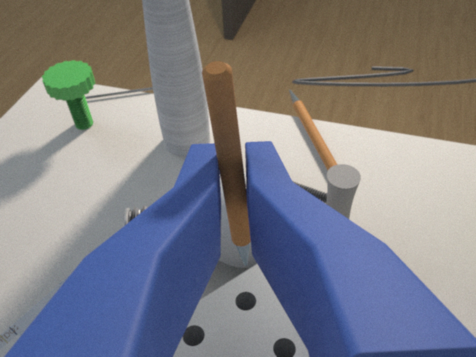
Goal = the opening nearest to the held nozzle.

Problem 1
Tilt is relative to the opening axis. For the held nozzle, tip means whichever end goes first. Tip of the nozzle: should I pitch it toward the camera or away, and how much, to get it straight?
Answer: Toward, 3°
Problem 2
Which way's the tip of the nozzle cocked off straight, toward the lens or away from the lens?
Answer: Away
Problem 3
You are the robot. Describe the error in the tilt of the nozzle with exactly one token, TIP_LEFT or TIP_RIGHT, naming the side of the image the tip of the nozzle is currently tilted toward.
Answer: TIP_RIGHT
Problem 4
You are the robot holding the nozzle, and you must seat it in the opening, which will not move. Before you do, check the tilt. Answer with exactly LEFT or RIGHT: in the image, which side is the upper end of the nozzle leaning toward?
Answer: LEFT
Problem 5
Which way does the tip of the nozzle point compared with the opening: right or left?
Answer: Right
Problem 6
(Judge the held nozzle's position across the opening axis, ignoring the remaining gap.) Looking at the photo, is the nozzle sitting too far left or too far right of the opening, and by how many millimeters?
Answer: Too far right, 0.7 mm
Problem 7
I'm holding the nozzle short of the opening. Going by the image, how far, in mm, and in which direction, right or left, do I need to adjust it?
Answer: 0.7 mm, left
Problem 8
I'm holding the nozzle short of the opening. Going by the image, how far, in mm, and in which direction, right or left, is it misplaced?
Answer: 0.7 mm, right
